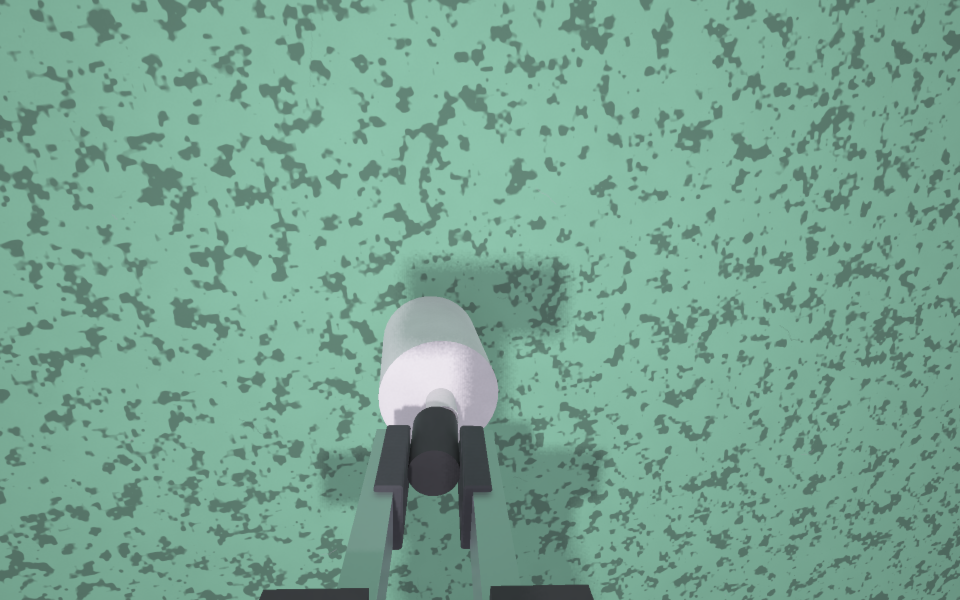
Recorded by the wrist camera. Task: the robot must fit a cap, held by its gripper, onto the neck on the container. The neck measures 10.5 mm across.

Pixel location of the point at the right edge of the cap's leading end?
(457, 423)

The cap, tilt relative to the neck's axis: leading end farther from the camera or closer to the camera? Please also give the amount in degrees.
Farther, 1°

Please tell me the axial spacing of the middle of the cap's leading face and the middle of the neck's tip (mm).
5.5 mm

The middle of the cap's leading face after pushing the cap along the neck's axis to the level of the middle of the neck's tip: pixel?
(434, 417)

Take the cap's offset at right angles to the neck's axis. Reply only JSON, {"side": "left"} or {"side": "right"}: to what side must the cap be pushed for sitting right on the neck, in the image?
{"side": "right"}

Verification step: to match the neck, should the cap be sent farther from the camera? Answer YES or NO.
YES

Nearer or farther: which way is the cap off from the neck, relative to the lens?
Nearer

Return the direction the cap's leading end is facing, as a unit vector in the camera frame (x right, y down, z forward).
[-0.07, -0.27, 0.96]

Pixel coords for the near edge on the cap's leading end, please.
(432, 406)

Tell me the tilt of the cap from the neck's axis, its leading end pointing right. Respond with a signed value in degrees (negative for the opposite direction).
+5

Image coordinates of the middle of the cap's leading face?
(435, 426)

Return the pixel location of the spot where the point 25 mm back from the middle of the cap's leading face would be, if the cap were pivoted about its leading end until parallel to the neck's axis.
(441, 473)
